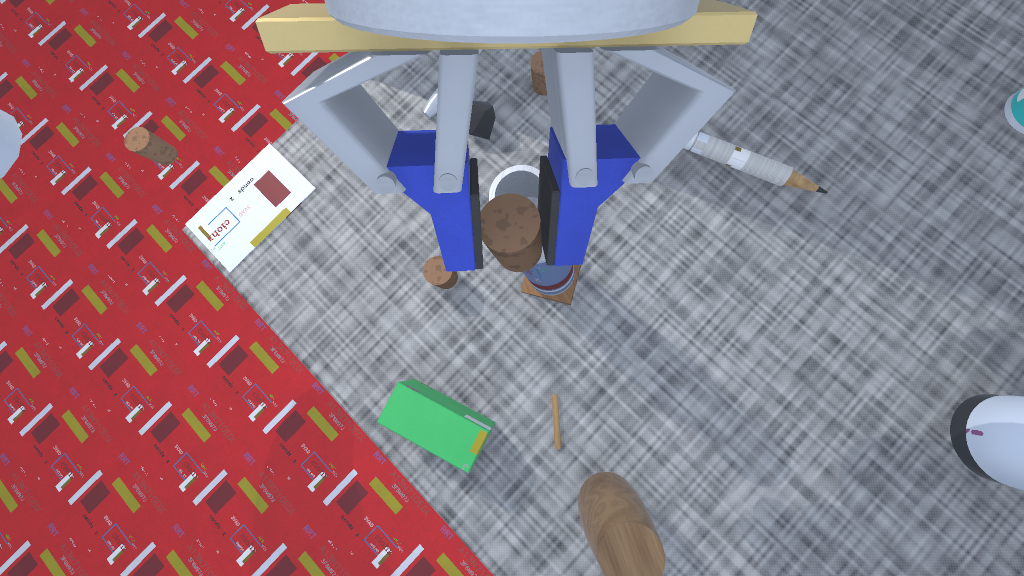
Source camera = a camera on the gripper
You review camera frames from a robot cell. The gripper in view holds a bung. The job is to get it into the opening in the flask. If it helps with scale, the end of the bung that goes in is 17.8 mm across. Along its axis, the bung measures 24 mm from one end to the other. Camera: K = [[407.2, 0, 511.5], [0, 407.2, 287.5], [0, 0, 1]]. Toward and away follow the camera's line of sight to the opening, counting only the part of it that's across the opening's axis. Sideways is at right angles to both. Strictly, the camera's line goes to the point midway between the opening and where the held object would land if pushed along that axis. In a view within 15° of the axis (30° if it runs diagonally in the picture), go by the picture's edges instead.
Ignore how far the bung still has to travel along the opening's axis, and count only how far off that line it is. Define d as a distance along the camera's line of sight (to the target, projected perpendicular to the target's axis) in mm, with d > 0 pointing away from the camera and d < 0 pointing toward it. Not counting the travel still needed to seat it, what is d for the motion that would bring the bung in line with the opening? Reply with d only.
20.5

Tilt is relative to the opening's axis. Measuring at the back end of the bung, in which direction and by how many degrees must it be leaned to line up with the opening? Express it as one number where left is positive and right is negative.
+3°

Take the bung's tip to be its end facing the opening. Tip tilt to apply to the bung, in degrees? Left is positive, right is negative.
-3°

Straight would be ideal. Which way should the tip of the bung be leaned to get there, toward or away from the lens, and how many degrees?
Away from the lens, 2°

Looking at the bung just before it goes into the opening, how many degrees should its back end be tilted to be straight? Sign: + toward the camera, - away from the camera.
+2°

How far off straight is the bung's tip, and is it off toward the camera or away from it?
2°, toward the camera
